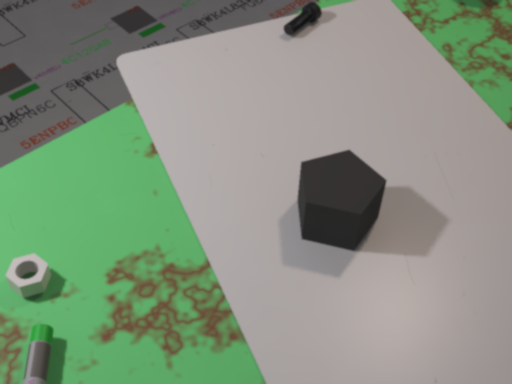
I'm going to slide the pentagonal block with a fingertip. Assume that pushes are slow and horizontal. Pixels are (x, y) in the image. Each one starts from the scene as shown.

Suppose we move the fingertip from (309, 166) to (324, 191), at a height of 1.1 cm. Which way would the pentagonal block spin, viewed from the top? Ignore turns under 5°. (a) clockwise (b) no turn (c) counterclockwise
b

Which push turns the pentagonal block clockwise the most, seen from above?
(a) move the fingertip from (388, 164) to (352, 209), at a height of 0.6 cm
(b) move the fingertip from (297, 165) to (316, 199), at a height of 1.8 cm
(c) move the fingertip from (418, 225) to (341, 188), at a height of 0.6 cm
(a)

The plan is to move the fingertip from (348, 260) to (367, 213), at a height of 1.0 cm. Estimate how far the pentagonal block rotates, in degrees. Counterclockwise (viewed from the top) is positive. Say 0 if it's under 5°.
51

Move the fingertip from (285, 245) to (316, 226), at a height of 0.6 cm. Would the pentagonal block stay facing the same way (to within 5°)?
Yes

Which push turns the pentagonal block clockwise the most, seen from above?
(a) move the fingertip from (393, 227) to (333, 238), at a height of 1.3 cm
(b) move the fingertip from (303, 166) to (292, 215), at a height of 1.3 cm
(a)
